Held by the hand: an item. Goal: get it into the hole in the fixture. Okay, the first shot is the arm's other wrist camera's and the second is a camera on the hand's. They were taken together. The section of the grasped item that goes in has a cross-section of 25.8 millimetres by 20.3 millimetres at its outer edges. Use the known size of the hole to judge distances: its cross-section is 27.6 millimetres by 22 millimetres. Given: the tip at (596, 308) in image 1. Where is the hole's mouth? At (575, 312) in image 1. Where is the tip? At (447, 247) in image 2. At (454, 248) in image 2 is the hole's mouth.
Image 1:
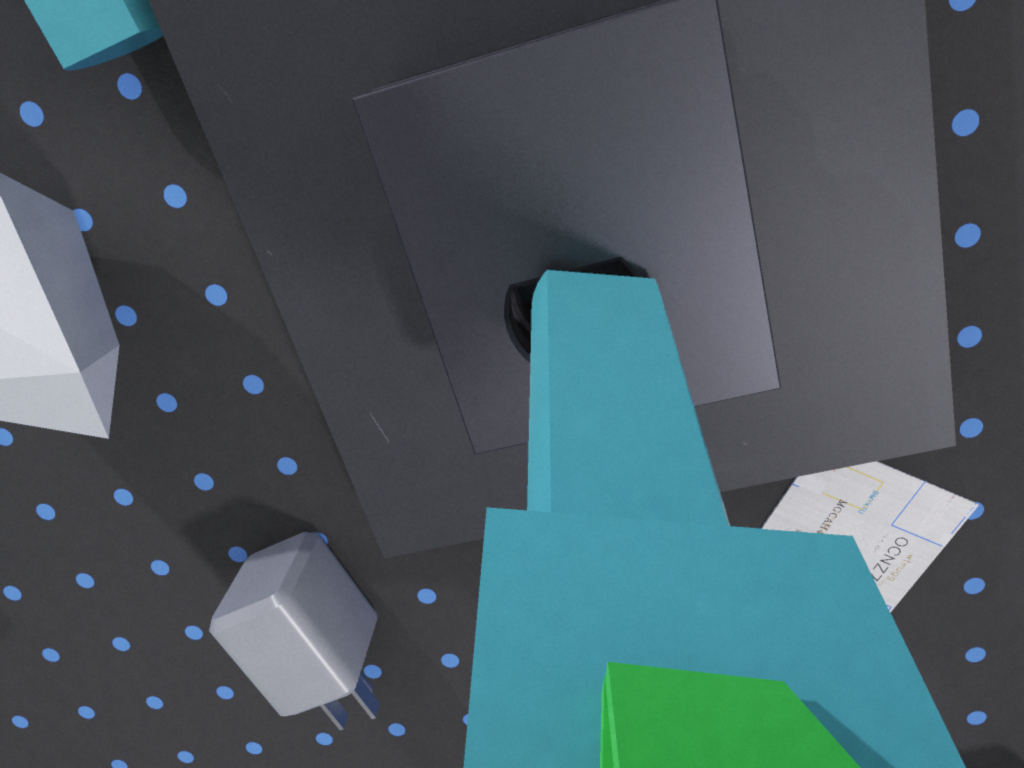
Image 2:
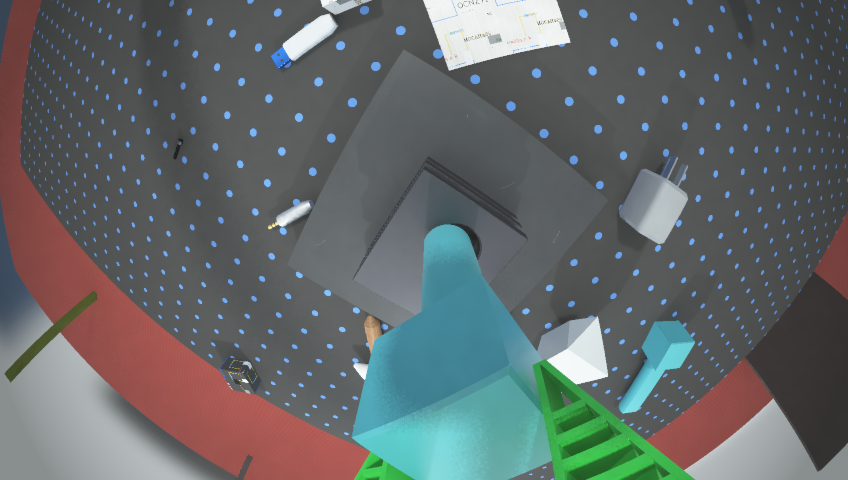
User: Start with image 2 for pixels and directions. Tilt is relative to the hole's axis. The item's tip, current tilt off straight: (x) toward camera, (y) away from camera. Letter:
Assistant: y

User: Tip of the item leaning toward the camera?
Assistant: No

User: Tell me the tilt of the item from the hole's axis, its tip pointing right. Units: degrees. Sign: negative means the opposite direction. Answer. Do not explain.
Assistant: -3.4

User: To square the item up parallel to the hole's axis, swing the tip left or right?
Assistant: Right

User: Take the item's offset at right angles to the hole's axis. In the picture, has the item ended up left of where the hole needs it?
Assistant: Yes

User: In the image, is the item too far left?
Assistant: Yes

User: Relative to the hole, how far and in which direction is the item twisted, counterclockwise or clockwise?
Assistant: It's twisted 20.5° clockwise.

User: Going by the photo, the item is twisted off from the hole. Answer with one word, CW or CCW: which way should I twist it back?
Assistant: CCW

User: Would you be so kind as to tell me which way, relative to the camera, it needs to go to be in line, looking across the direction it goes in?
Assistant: Away from the camera

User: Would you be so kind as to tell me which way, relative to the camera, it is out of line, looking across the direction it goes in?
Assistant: Toward the camera
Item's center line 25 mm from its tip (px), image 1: (604, 371)
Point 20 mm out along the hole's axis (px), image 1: (576, 350)
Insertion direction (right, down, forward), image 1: [0.07, -0.42, 0.90]
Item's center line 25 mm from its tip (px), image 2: (449, 267)
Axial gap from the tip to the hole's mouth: 2.6 mm
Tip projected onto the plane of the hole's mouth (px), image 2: (447, 245)
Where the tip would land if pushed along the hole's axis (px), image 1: (595, 304)

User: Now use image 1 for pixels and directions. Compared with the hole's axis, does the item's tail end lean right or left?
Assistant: Right

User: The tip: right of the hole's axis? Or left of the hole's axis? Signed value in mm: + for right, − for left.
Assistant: 4.1
